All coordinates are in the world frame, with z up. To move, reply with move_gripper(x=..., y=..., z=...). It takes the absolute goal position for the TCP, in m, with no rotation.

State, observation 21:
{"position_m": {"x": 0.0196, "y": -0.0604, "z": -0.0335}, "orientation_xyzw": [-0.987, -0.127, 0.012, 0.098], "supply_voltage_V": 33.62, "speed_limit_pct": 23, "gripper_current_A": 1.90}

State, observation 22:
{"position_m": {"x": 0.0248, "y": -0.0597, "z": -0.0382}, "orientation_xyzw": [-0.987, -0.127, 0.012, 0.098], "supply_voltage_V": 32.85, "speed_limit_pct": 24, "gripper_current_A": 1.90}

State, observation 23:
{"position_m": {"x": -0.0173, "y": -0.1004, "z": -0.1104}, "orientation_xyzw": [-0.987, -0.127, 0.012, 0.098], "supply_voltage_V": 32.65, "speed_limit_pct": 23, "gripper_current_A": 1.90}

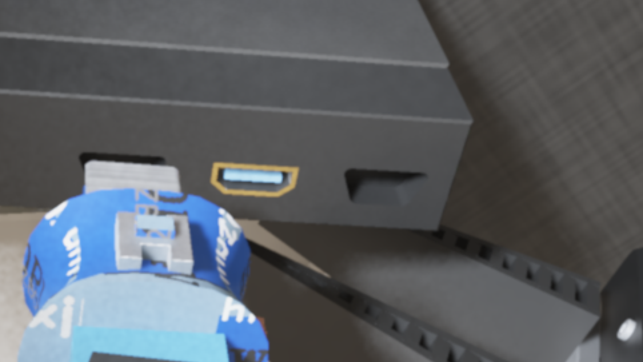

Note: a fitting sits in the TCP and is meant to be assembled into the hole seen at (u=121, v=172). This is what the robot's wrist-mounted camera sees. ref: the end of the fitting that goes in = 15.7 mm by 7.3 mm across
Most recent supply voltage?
32.65 V
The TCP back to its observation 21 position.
move_gripper(x=0.0196, y=-0.0604, z=-0.0335)
